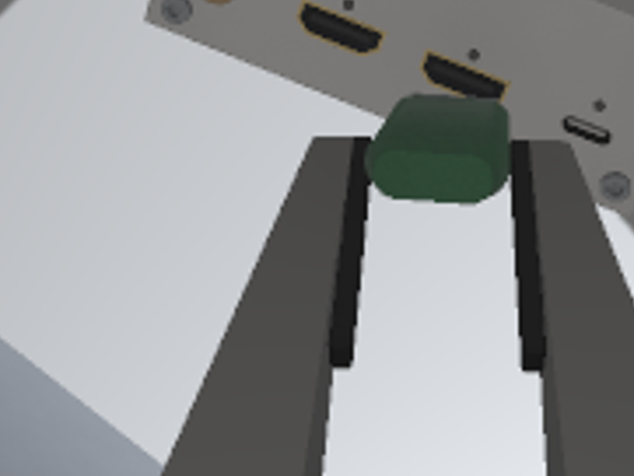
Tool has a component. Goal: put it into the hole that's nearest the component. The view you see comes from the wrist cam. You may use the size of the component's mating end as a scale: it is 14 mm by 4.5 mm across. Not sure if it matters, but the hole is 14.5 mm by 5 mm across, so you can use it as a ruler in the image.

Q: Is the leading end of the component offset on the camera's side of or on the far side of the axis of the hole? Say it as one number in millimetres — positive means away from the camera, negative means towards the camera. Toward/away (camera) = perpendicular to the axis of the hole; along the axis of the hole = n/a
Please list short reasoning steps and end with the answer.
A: Leading end at (454, 109), hole at (462, 80)
Gap along the axis ≈ 11.5 mm
Pushed straight in, it lands at (463, 79)
Its miss has a component of 1.3 px towards the camera
Scale that way ≈ 5.22 px/mm
Offset = 1.3 / 5.22 = 0.2 mm
Answer: -0.2
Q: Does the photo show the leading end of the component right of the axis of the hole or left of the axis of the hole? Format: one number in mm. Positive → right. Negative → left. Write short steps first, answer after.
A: Leading end at (454, 109), hole at (462, 80)
Gap along the axis ≈ 11.5 mm
Pushed straight in, it lands at (463, 79)
Its miss has a component of 0.3 px right
Scale that way ≈ 5.79 px/mm
Offset = 0.3 / 5.79 = 0.1 mm
Answer: +0.1
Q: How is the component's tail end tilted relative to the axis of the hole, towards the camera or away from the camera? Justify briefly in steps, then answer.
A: Leading end at (454, 109)
30 mm back along its center line: (440, 153)
If it were straight, that would be at (425, 211)
The difference has a component of 55.2 px towards the camera
At about 6.59 px/mm, that's 55.2 / 6.59 = 8.4 mm
Its tail end leans asin(8.4 / 30) = 16° that way, so its leading end points away from the camera
Answer: Towards
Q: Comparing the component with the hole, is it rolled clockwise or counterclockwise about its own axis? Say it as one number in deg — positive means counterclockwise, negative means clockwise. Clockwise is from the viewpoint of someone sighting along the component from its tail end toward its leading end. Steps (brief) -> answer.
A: Across its leading end, its midline runs from (411, 106) to (498, 112)
Matched to the hole, that would run from (414, 92) to (494, 126)
So it's rolled about 19° counterclockwise
Answer: +19
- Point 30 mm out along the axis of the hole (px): (437, 168)
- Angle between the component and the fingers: 33°
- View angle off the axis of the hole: 26°
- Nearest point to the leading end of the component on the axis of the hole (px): (454, 110)
